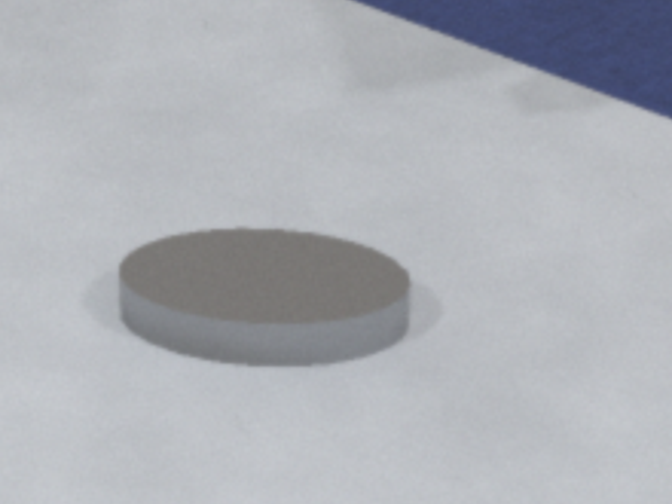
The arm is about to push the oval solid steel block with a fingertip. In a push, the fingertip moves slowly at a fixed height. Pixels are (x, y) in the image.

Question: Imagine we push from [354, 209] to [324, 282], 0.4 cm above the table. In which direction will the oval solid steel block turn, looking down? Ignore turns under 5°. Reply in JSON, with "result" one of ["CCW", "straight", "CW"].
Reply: {"result": "CW"}
